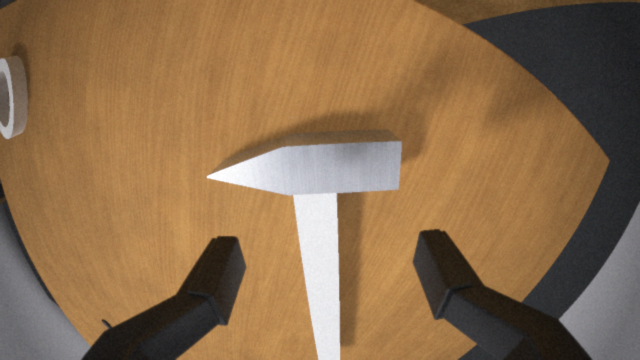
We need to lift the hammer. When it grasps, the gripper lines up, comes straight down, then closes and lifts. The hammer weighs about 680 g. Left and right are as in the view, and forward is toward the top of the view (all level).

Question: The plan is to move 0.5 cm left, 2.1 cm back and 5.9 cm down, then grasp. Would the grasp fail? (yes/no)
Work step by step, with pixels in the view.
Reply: Open fingertips: [266, 215] and [372, 212]
Their height above the table: 2.5 cm
Way in: clear.
Between the pads: nothing. They close 0.3 cm short of it.
Answer: yes

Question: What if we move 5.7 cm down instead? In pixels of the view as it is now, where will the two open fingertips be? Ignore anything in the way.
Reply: [269, 188] and [384, 184]

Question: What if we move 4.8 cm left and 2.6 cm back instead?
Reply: [167, 281] and [294, 293]

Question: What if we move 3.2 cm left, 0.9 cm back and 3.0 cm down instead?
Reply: [206, 225] and [331, 225]

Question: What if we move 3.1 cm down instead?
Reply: [259, 211] and [396, 207]
